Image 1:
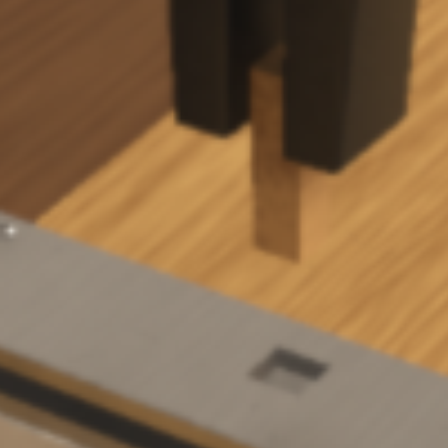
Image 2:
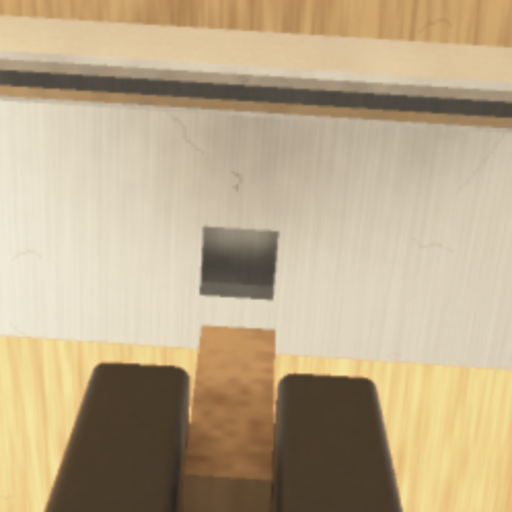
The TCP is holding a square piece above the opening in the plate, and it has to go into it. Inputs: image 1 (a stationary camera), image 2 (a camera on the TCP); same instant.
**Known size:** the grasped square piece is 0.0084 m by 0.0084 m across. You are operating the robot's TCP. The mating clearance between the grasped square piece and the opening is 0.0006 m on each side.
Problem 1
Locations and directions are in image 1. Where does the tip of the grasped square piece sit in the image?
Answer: x=291, y=242
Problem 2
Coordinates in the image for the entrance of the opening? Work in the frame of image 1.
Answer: x=288, y=371
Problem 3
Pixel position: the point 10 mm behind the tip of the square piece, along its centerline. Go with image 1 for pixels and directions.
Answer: x=291, y=186
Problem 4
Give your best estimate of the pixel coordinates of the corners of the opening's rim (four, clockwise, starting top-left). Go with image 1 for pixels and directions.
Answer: x=245, y=375, x=278, y=346, x=331, y=366, x=298, y=396
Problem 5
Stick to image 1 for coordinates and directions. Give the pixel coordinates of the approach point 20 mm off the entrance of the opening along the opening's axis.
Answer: x=290, y=260
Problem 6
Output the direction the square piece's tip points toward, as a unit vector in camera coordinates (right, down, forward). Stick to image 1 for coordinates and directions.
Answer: [0.06, 0.88, 0.48]
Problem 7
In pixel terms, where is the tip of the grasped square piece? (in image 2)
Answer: x=236, y=360
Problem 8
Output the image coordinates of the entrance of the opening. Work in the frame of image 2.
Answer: x=238, y=263
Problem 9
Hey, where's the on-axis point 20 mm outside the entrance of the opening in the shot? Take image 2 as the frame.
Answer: x=233, y=342
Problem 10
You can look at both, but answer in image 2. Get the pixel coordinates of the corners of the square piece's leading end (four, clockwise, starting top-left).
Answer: x=201, y=325, x=275, y=329, x=270, y=395, x=198, y=390
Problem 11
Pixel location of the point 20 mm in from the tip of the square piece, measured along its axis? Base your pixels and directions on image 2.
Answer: x=229, y=451
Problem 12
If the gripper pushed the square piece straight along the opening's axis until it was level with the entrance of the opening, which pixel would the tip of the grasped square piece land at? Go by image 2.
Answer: x=241, y=270
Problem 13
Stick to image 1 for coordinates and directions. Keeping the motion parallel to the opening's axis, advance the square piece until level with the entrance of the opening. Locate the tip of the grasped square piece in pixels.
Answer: x=288, y=367
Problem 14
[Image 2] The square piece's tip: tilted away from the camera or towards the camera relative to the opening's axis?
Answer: away
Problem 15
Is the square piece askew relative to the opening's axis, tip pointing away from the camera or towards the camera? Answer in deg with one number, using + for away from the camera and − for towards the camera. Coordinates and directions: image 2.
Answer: 2.6
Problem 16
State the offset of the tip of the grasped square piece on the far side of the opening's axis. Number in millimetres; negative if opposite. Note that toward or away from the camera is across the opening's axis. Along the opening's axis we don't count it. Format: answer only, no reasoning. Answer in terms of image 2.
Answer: 0.8
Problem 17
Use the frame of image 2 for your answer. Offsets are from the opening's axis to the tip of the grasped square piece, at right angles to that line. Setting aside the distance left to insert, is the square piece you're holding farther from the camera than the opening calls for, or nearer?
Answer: Farther
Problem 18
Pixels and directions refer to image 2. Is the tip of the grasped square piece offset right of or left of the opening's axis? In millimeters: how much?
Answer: 0.4 mm right
